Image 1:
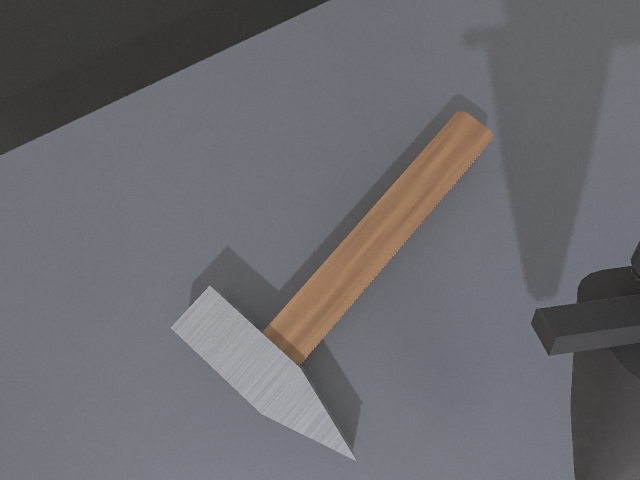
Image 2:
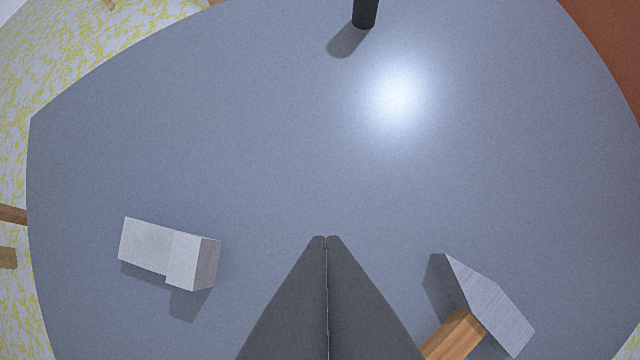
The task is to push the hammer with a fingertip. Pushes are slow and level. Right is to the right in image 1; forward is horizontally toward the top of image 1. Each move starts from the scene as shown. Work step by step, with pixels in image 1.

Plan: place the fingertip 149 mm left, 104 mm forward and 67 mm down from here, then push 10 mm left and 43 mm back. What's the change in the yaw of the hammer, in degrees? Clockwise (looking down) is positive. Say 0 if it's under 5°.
Center of mass: (270, 352)
Path: (223, 243) to (200, 324)
Looking along the push, its line passes 39 mm right of the center of mass.
Pushing on the right turns it counterclockwise.
Answer: -18

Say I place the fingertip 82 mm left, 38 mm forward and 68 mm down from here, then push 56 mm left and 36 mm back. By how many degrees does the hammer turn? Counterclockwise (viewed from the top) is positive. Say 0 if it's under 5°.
Center of mass: (270, 352)
Path: (348, 369) to (234, 445)
Looking along the push, its line passes 29 mm left of the center of mass.
Pushing on the left turns it clockwise.
Answer: -50
